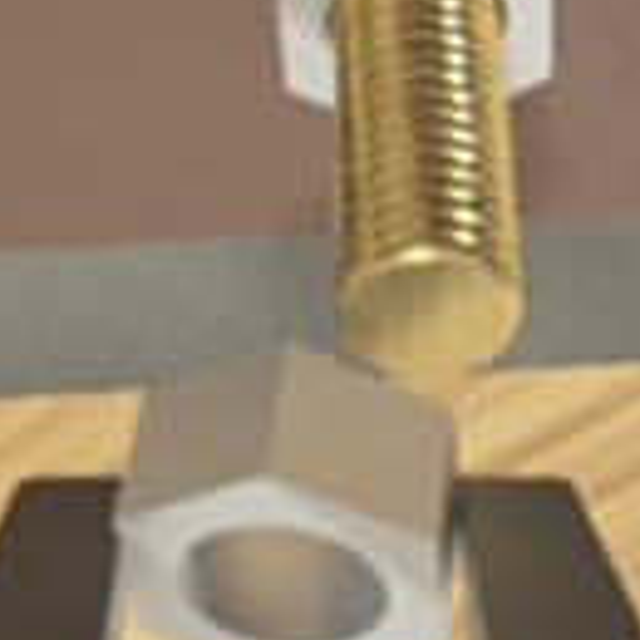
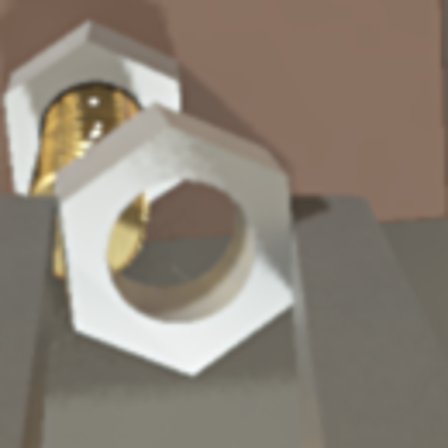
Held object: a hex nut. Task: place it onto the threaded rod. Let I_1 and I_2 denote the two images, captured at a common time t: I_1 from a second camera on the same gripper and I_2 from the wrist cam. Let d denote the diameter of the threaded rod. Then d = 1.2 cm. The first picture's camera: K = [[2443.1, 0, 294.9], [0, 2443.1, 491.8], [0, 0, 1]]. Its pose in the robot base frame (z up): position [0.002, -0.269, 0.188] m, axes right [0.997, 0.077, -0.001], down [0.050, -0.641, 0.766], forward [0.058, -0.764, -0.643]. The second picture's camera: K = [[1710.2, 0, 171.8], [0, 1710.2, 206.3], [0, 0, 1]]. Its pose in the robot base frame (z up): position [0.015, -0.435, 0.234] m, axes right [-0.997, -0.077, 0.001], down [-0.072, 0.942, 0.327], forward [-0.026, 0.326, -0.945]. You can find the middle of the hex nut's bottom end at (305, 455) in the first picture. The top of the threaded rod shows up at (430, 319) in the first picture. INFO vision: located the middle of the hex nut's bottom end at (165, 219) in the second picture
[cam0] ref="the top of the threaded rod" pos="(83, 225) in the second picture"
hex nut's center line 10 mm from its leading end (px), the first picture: (283, 586)
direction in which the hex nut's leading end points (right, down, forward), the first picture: [0.14, -0.79, 0.59]
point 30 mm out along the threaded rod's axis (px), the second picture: (64, 353)
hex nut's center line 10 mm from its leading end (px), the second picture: (180, 252)
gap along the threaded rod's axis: 8.3 mm
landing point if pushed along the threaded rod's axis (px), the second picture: (165, 190)
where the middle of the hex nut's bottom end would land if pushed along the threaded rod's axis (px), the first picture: (305, 357)

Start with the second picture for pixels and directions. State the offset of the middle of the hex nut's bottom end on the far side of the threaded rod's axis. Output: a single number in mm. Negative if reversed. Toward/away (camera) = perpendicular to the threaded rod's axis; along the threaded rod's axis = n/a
-4.2

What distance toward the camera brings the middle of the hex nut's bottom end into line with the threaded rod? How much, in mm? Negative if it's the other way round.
-4.2

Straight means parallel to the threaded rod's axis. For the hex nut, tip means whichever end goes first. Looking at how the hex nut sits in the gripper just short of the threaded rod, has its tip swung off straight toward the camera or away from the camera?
Its tip has swung 4° away from the camera.

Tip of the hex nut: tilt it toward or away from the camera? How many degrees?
Toward, 4°

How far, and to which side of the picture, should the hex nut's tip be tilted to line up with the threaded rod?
8° to the right

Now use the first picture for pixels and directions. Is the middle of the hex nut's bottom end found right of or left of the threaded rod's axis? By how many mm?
left, 8.0 mm

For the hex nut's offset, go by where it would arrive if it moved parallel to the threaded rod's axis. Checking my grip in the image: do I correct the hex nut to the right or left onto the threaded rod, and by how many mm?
Right, 8.0 mm

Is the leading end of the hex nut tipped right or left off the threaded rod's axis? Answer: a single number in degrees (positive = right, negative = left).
+8

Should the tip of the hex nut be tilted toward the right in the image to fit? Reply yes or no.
no
